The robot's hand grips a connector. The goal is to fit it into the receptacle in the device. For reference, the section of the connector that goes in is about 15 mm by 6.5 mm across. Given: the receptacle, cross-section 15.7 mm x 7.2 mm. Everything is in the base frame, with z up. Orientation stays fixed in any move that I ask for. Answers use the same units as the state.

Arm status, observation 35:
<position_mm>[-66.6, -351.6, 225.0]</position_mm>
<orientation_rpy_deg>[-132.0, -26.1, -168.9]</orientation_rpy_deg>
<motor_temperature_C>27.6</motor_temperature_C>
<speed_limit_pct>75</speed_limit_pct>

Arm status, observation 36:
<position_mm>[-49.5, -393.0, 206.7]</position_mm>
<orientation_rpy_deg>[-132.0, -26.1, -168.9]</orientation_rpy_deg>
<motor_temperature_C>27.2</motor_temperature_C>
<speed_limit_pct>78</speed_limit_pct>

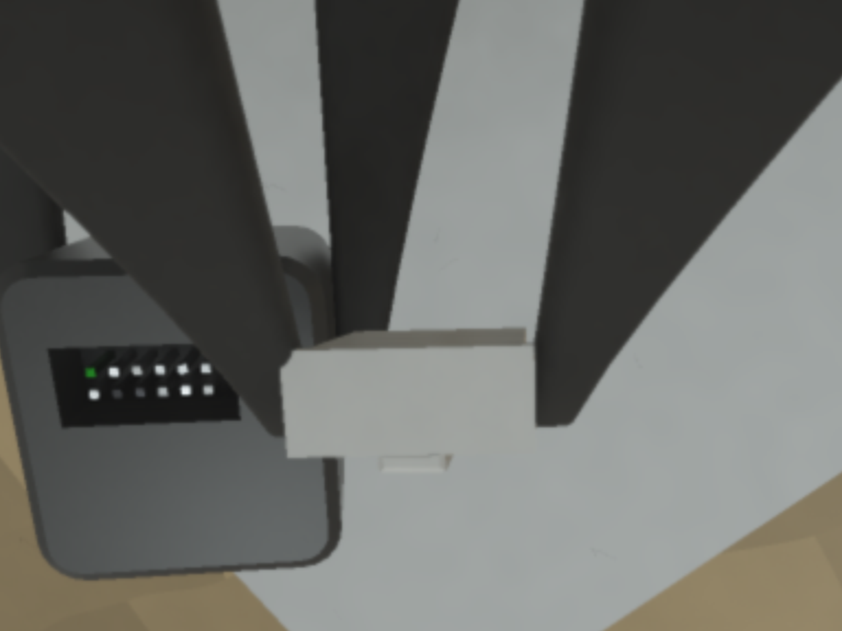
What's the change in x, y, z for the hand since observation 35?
[17.1, -41.4, -18.3]
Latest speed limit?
78%
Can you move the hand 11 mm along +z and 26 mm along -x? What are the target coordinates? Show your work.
Now at [-49.5, -393.0, 206.7]
Move by [-26.0, 0.0, 11.0]
x: -49.5 - 26.0 = -75.5
y: -393.0 + 0.0 = -393.0
z: 206.7 + 11.0 = 217.7
Answer: [-75.5, -393.0, 217.7]
